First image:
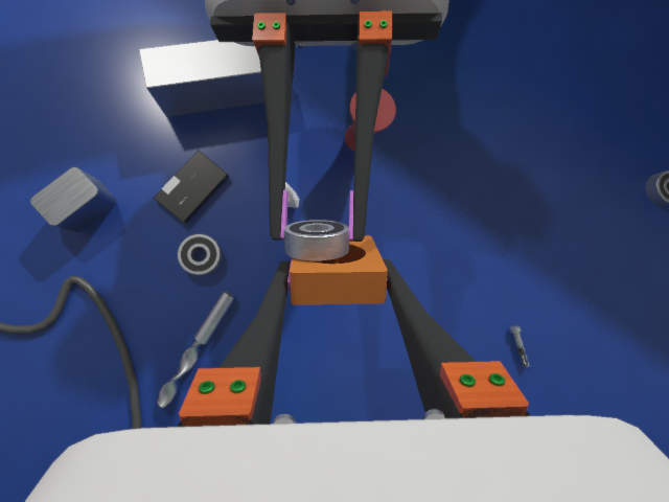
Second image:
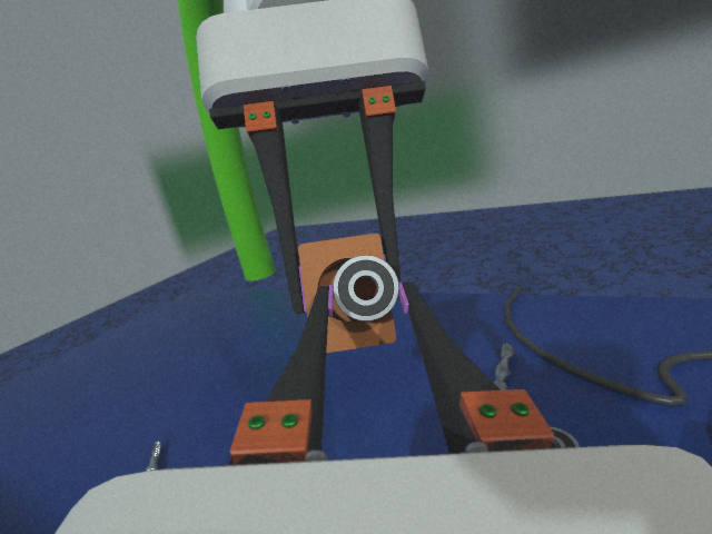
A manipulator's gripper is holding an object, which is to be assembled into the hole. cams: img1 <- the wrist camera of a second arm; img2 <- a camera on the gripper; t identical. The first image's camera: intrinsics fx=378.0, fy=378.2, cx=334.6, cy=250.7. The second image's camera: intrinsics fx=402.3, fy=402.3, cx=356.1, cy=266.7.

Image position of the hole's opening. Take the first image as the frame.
x=333, y=252

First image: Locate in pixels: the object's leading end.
x=317, y=250

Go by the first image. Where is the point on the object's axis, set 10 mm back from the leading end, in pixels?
x=316, y=231

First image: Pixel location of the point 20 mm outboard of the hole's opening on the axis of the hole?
x=333, y=215

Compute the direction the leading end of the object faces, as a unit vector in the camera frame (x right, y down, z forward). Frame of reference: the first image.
[0.00, 0.95, 0.31]

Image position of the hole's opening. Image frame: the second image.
x=349, y=289

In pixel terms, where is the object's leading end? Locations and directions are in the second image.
x=365, y=289

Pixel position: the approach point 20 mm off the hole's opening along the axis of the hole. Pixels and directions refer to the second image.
x=349, y=286

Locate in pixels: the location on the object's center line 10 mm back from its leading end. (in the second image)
x=365, y=288

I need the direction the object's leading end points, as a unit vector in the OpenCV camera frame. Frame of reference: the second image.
[-0.02, 0.12, 0.99]

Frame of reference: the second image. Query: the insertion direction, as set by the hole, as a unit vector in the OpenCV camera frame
[-0.02, 0.12, 0.99]

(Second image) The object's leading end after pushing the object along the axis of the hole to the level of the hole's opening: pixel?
x=365, y=289

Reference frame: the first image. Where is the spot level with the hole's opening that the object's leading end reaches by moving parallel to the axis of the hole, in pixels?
x=317, y=252

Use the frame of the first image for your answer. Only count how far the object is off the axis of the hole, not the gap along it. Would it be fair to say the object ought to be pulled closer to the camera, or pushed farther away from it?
pulled

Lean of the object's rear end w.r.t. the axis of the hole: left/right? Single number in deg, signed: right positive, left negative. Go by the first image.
0
